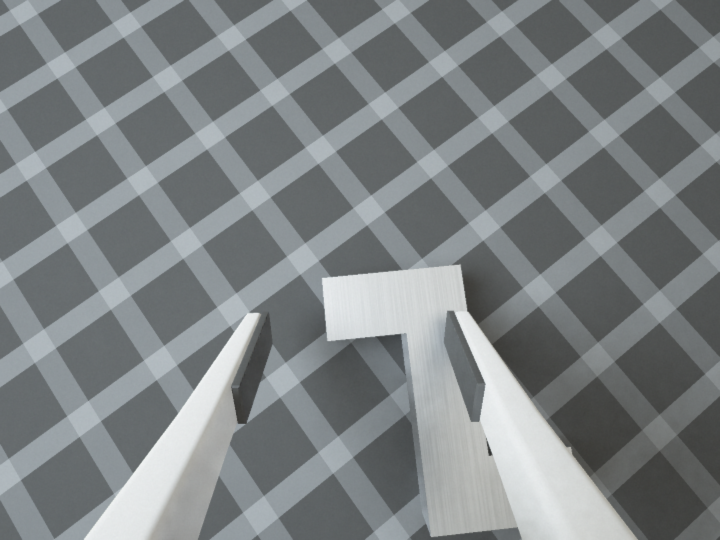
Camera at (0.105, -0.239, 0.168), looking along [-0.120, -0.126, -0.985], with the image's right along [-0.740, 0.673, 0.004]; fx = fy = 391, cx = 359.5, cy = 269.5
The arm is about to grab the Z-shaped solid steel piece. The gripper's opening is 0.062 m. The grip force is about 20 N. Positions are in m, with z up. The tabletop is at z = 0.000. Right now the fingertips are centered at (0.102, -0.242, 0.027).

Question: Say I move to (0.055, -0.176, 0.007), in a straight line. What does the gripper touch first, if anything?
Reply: The Z-shaped solid steel piece
